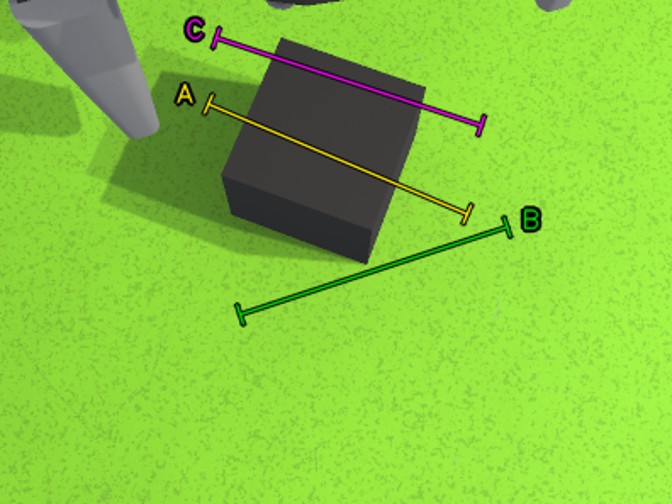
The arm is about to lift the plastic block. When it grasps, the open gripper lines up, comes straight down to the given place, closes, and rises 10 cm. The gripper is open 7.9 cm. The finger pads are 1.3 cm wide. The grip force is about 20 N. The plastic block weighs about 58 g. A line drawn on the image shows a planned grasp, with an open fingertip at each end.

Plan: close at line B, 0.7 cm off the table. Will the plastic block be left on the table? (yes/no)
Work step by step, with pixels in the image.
Open fingertips: (240, 314) and (507, 227)
Way in: clear.
The fingers overlap it by 2.9 cm from their tips.
They only catch its edge, so the first finger pushes it aside.
Answer: yes
